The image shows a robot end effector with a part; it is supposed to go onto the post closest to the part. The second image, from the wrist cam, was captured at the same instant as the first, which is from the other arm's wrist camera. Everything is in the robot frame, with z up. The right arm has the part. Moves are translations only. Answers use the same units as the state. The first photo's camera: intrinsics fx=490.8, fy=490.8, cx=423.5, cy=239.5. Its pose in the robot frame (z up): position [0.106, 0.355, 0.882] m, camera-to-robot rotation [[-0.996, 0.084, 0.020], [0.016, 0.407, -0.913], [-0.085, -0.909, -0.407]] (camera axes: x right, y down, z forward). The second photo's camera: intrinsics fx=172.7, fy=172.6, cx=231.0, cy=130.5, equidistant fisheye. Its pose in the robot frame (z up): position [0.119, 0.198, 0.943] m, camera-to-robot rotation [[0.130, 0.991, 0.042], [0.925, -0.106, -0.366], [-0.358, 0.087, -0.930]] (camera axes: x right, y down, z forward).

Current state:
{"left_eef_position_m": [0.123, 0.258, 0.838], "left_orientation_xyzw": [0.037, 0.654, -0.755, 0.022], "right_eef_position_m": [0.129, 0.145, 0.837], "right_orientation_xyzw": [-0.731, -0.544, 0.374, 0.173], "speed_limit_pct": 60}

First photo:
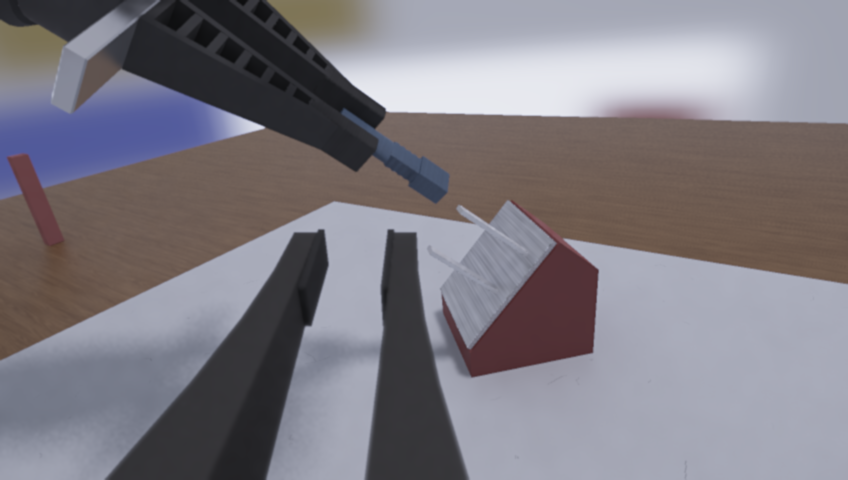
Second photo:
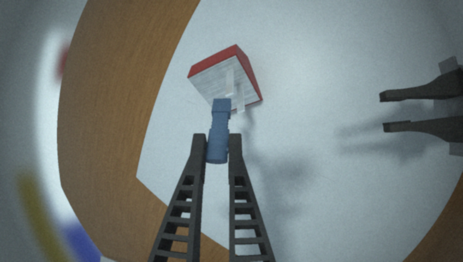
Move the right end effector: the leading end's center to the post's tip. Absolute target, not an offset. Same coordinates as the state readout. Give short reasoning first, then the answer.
Now at [0.129, 0.145, 0.837]
Move by [-0.007, 0.003, -0.009]
x: 0.129 - 0.007 = 0.122
y: 0.145 + 0.003 = 0.148
z: 0.837 - 0.009 = 0.828
Final answer: [0.122, 0.148, 0.828]

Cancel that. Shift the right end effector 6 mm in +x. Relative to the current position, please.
[0.006, 0.000, 0.000]
